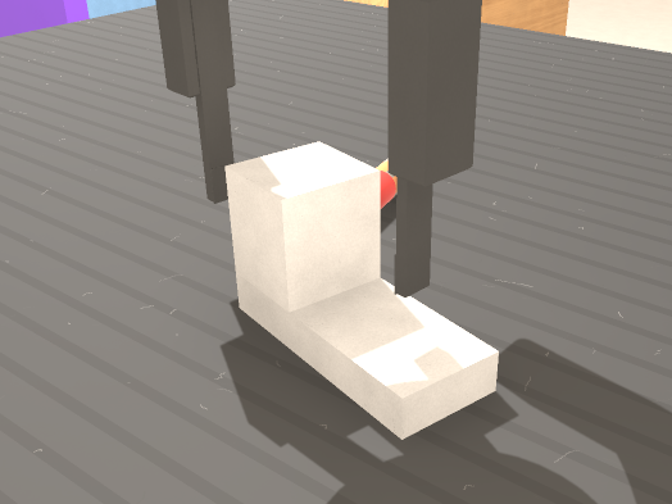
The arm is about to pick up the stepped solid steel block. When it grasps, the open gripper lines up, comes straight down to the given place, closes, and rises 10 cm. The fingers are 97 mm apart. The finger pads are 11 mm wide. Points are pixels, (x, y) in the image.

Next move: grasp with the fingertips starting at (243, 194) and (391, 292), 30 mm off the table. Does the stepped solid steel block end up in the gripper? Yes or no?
Yes
